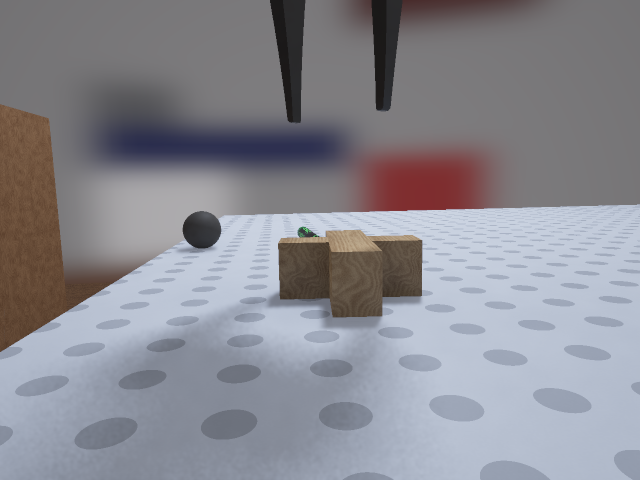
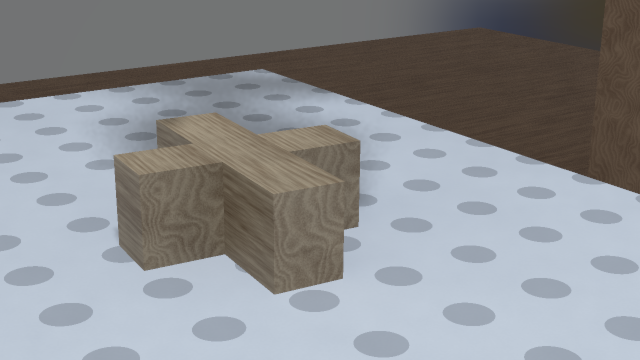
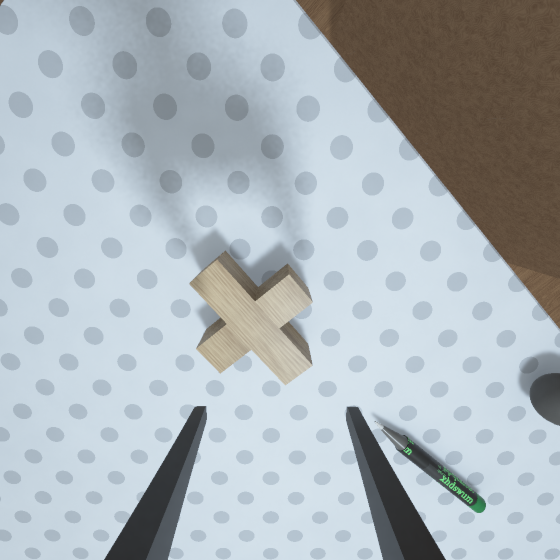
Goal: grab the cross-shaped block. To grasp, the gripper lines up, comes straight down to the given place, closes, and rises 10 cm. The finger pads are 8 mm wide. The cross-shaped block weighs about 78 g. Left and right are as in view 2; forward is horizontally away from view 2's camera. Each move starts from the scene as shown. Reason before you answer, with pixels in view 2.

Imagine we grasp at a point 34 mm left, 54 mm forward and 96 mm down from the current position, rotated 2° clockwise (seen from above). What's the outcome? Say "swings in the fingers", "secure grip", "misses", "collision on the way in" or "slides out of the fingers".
Open fingertips: (125, 163) and (279, 175)
Their height above the table: 12 mm
Way in: clear.
The fingers overlap it by 21 mm from their tips.
They meet a corner or a slope.
That's too steep for friction to hold.
Answer: slides out of the fingers

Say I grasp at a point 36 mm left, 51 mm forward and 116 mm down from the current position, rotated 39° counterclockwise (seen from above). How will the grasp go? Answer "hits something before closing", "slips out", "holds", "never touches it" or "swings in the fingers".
Open fingertips: (117, 233) and (267, 207)
Their height above the table: -9 mm
Way in: a finger hits the table at (272, 185).
Answer: hits something before closing

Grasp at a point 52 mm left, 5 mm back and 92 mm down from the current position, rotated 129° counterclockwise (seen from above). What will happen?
Open fingertips: (96, 184) and (156, 242)
Their height above the table: 16 mm
Way in: clear.
The fingers overlap it by 17 mm from their tips.
Width at the pads: 24 mm
Once gripped, the pads press on it head-on.
Weight: about 78 g
Center of mass: (241, 192), 41 mm horizontally from the middle of where it's gripped
The pads can hold that.
Answer: It's held firmly, and lifts cleanly.
